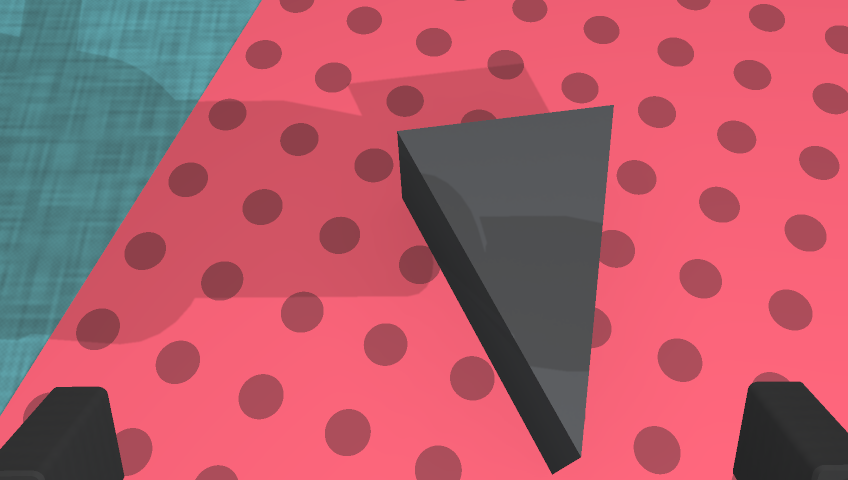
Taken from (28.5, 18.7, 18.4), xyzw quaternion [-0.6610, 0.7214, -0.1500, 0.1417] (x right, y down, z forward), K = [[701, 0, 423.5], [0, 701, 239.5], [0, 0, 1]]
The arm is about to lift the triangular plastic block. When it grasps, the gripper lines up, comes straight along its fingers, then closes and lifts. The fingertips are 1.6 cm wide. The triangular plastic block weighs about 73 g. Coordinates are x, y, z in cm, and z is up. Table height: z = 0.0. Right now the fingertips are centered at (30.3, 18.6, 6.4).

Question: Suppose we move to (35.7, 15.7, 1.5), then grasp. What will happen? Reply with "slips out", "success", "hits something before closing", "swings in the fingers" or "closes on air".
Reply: success

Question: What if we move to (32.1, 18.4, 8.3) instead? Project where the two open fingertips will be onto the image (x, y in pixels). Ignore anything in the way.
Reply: (90, 297) and (768, 291)

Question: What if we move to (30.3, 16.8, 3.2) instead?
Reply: (265, 449) and (759, 446)

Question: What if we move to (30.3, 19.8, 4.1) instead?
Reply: (101, 457) and (628, 453)
